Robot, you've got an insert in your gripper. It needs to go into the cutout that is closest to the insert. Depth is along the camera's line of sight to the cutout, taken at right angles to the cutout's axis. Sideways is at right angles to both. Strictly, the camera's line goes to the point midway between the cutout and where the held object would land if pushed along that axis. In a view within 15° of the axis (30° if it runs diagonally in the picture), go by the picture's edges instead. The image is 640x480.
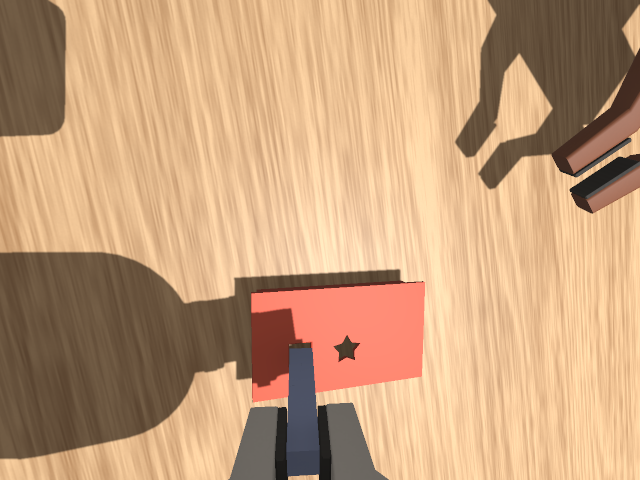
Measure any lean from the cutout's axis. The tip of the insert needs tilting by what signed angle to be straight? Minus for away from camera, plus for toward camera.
-6°

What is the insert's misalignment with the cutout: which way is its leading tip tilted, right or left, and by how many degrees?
Right, 17 degrees

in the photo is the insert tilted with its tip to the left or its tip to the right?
right

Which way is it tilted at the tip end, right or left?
right

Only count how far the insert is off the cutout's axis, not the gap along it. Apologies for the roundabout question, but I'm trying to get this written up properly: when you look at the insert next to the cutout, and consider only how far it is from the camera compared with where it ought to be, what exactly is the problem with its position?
It's too close to the camera

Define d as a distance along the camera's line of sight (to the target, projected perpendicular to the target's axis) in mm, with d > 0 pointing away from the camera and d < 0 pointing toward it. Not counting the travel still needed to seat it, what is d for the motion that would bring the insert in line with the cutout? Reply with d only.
1

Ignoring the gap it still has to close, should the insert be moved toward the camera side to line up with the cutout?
No
